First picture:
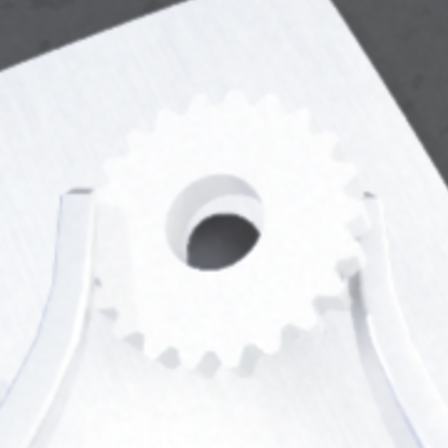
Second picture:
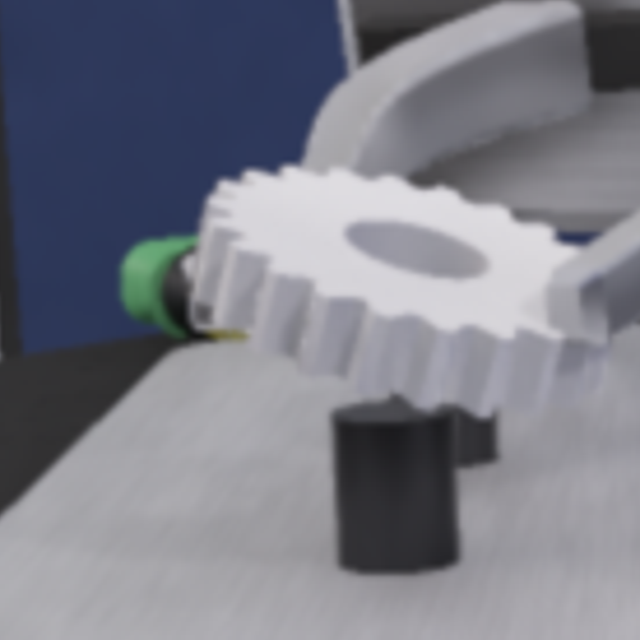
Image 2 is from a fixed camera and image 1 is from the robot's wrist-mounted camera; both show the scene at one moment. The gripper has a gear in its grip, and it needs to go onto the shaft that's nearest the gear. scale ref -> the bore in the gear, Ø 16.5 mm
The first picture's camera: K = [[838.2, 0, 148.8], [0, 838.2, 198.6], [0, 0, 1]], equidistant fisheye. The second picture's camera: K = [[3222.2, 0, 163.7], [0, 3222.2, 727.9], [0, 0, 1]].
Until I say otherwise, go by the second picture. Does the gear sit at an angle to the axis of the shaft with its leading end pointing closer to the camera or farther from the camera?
farther
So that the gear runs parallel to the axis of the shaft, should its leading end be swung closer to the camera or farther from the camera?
closer
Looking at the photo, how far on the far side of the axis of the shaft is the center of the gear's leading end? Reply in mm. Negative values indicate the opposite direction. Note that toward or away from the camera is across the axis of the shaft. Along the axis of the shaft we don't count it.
1.5
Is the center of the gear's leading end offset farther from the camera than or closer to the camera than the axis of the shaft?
farther
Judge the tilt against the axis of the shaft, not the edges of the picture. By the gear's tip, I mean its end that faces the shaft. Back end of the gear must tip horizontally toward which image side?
Left
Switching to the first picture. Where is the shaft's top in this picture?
(226, 248)
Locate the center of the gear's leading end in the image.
(229, 240)
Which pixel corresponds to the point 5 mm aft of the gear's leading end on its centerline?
(221, 230)
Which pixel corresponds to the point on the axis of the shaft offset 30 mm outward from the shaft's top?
(240, 180)
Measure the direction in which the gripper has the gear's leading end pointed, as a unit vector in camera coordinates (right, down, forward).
[0.36, 0.38, 0.85]
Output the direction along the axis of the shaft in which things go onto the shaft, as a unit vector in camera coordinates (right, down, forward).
[0.02, 0.38, 0.92]
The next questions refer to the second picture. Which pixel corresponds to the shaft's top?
(392, 410)
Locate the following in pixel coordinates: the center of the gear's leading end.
(397, 324)
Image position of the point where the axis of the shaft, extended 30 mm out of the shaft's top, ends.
(380, 135)
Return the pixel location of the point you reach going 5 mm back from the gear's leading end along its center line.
(408, 282)
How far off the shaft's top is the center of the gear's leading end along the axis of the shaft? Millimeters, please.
9.2 mm
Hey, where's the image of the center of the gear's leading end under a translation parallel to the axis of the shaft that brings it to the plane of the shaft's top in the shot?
(401, 407)
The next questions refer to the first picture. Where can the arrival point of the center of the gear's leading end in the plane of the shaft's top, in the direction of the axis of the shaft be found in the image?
(226, 258)
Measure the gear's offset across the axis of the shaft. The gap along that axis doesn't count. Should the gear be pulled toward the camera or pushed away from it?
pushed
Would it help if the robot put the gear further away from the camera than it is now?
Yes
